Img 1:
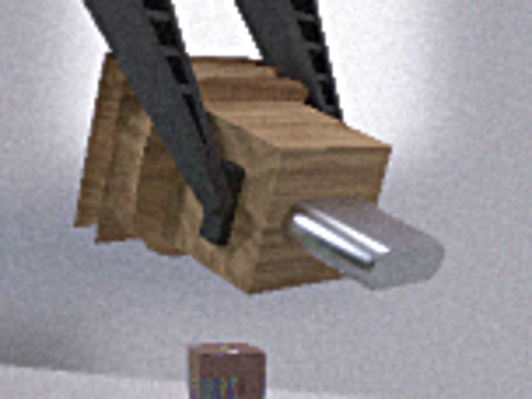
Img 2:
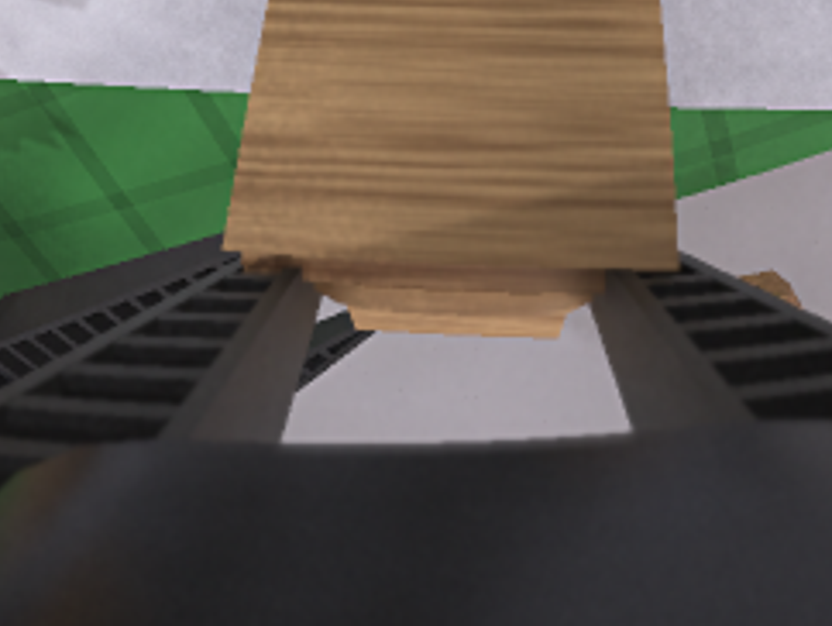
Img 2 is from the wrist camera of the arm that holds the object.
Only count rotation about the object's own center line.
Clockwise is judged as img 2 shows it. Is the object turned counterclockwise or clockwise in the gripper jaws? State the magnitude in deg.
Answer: Clockwise, 5 deg
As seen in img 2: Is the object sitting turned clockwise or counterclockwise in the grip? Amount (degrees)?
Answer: Clockwise, 5 deg
